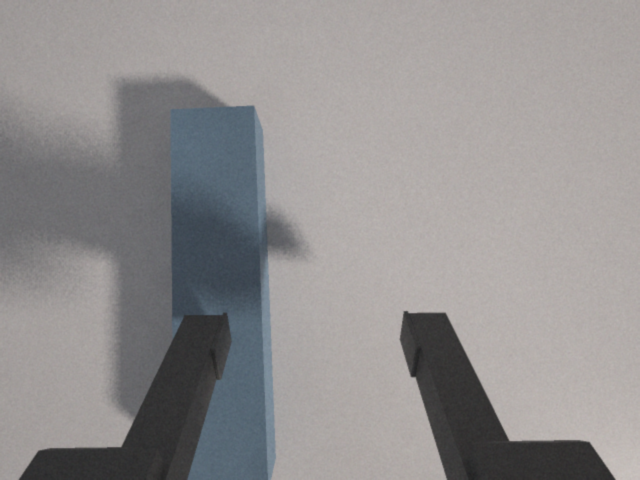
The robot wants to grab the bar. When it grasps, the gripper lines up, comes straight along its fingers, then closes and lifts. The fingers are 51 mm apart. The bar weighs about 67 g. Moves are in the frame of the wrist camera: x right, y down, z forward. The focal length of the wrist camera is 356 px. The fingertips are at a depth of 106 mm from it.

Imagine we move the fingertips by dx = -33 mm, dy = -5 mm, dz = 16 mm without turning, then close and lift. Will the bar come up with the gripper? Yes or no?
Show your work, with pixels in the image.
Open fingertips: (146, 300) and (295, 298)
Their height above the table: 14 mm
Way in: clear.
The fingers overlap it by 12 mm from their tips.
Width at the pads: 28 mm
Once gripped, the pads press on it head-on.
Weight: about 67 g
Center of mass: (224, 288)
The pads can hold that.
Answer: Yes

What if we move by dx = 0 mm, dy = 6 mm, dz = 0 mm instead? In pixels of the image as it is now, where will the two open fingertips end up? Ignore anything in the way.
(229, 348) and (401, 346)

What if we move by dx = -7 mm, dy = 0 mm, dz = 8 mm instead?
(215, 321) and (375, 319)
